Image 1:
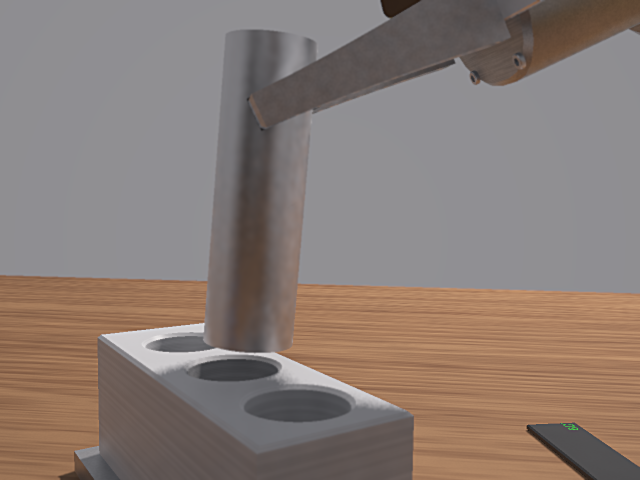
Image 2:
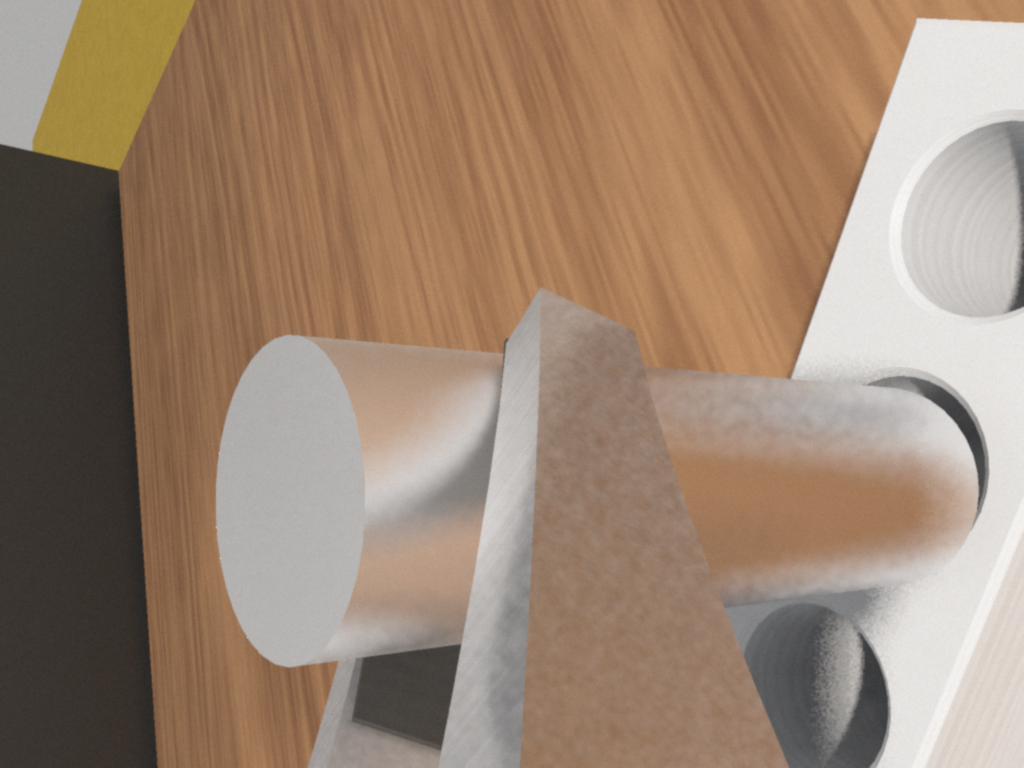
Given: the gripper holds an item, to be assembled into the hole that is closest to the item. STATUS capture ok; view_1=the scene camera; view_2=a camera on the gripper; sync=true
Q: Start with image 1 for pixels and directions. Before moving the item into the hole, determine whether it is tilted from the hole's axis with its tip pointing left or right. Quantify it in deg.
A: 4° left

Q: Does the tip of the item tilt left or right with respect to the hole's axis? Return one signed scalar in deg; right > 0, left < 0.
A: -4

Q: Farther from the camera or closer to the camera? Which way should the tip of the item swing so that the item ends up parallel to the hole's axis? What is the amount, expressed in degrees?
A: 1° closer

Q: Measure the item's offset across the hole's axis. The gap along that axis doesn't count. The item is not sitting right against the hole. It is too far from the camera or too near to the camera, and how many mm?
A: Too far from the camera, by 1.1 mm.

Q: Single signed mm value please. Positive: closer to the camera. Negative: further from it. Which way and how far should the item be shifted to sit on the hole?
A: 1.1
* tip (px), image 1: [248, 341]
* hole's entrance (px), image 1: [233, 366]
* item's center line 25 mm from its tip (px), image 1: [254, 262]
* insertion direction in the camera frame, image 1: [-0.01, 1.00, 0.08]
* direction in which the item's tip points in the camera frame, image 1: [-0.09, 0.99, 0.08]
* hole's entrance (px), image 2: [889, 468]
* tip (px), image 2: [882, 485]
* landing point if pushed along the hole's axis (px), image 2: [913, 488]
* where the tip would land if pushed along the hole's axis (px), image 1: [248, 365]

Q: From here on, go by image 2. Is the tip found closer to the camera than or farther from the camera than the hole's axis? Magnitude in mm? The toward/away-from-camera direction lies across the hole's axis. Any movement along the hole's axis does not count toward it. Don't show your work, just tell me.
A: 4.1 mm closer
